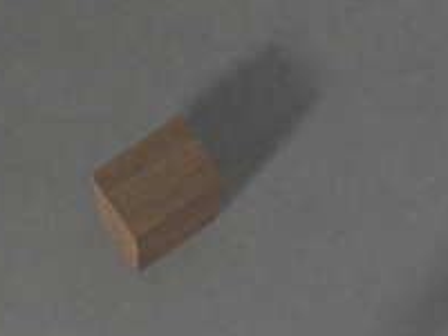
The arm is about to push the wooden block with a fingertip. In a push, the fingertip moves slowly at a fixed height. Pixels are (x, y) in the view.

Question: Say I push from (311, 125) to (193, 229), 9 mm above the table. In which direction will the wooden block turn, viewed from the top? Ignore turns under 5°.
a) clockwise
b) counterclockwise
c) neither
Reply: a
